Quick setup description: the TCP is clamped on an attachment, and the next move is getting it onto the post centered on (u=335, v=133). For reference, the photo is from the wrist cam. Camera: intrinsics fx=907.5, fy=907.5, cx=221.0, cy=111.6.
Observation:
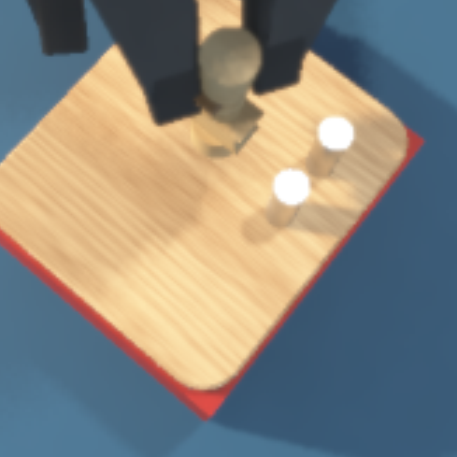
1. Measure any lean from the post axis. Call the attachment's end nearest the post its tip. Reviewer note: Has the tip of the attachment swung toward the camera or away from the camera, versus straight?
The tip has swung 7° away from the camera.
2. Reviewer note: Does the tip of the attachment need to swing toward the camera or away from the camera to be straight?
The tip needs to swing 7° toward the camera.
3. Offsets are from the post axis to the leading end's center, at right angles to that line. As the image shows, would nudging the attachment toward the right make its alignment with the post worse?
No
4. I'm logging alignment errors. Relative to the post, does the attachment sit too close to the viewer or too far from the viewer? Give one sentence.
It sits too close to the viewer.
